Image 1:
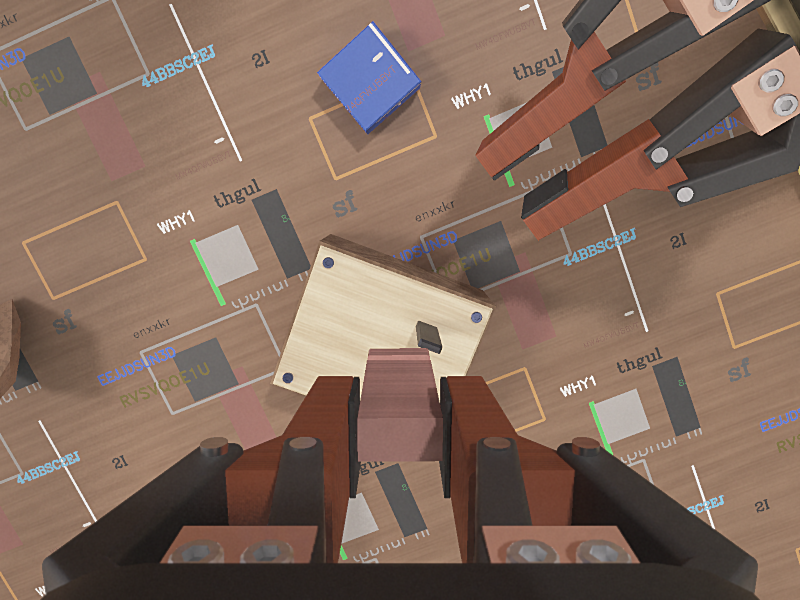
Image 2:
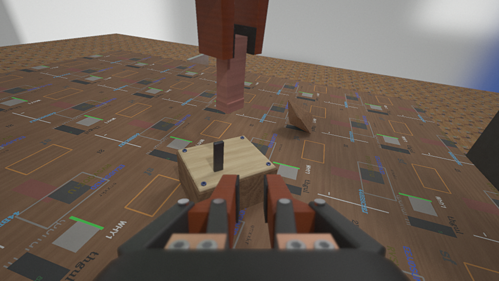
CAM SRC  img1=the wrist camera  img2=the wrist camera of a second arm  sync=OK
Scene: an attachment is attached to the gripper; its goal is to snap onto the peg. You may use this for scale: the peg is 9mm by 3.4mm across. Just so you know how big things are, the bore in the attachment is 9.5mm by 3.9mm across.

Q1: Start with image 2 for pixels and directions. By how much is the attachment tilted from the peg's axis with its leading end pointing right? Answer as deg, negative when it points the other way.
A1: 0

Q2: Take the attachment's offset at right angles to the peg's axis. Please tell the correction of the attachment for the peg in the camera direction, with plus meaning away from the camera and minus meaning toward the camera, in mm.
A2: -8.1 mm

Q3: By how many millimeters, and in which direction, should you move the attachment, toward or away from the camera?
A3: 8.1 mm toward the camera

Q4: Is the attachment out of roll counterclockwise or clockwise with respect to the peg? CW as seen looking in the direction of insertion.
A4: counterclockwise

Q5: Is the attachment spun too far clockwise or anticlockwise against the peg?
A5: anticlockwise

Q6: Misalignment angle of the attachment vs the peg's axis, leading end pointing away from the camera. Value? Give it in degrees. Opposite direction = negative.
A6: 0
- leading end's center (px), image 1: x=398, y=368
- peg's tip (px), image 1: x=430, y=346
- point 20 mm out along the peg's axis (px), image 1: x=433, y=363
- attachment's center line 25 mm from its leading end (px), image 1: x=399, y=396
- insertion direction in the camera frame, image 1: [0.00, -0.19, 0.98]
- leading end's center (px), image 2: x=230, y=108
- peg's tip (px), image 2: x=218, y=141
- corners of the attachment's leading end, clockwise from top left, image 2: x=215, y=108, x=232, y=102, x=244, y=107, x=227, y=114
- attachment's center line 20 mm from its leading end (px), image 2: x=230, y=83
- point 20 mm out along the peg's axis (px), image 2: x=218, y=120
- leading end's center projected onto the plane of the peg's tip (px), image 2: x=228, y=137
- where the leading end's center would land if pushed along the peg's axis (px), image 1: x=398, y=345
